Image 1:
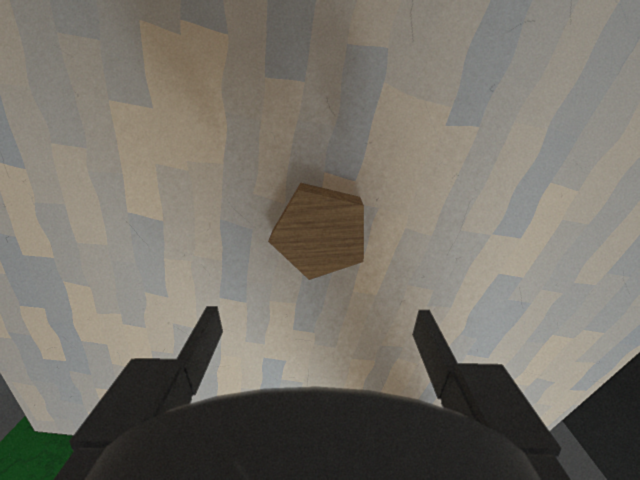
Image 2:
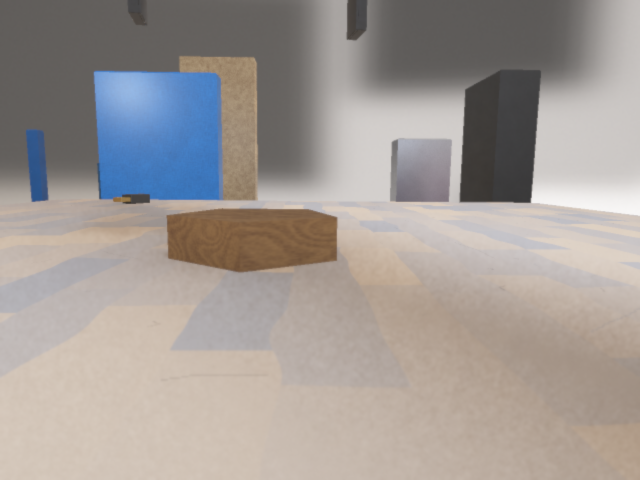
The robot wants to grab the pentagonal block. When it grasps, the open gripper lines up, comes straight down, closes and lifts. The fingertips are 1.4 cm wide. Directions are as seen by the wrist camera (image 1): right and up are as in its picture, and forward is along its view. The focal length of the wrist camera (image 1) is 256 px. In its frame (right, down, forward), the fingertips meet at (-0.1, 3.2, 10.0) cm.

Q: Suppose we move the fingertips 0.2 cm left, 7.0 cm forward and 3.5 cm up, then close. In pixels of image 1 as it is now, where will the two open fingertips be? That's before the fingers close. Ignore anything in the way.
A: (257, 233) and (372, 235)

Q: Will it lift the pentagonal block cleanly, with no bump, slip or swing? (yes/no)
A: yes
